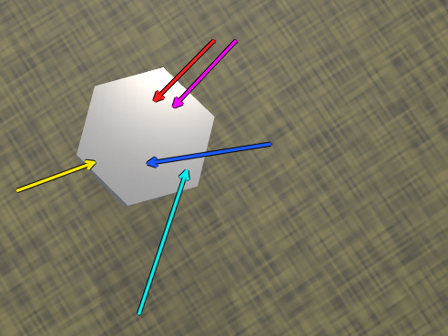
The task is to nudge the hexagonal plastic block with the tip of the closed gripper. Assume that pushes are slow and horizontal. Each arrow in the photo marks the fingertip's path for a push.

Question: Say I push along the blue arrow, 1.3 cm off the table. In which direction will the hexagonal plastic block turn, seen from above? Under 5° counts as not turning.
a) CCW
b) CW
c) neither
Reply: b

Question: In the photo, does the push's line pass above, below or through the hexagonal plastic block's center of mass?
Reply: Below it

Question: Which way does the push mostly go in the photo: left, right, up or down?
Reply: left

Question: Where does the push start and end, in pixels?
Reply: From [270, 144] to [148, 163]
